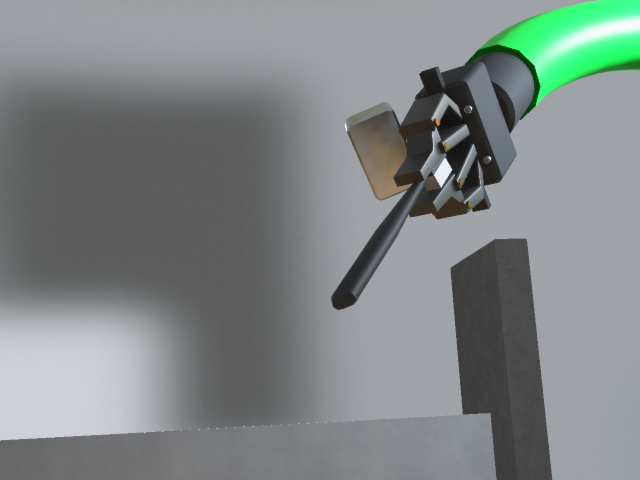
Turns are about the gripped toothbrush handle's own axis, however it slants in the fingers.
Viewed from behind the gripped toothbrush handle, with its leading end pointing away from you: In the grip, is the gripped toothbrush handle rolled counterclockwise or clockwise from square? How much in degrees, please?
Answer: Clockwise, 7°
